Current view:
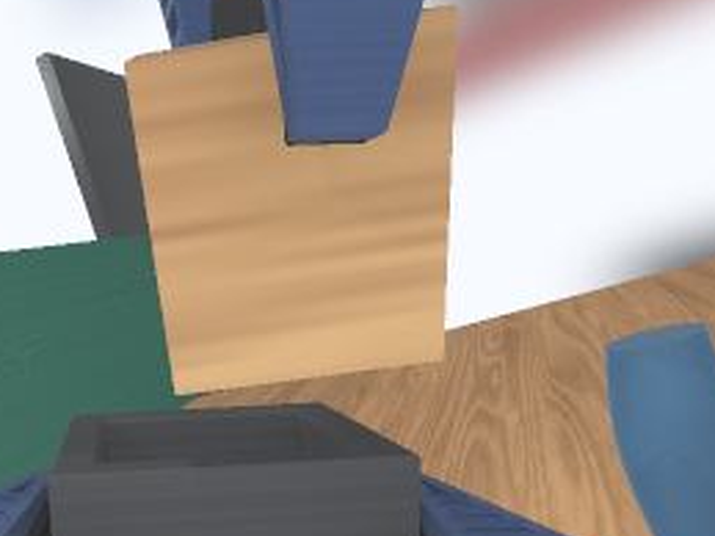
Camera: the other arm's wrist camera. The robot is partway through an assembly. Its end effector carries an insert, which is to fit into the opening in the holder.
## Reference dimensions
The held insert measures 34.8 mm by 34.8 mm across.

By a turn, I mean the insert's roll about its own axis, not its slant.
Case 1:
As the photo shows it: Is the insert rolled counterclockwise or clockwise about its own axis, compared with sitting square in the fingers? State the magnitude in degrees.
clockwise, 9.0°

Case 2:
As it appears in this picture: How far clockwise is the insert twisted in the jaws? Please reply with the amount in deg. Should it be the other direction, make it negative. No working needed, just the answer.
9.0
